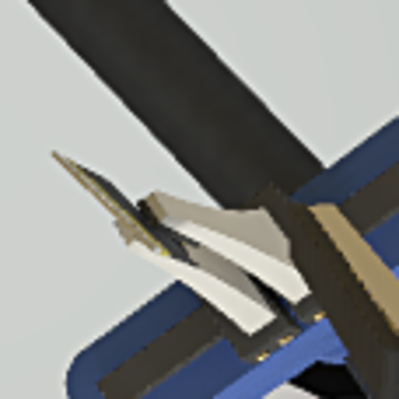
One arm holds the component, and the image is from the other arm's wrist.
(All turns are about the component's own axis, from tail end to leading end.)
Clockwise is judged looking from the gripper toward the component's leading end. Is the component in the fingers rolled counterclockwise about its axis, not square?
No

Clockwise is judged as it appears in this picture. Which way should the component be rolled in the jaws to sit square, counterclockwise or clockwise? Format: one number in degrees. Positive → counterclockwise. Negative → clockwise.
-11.4
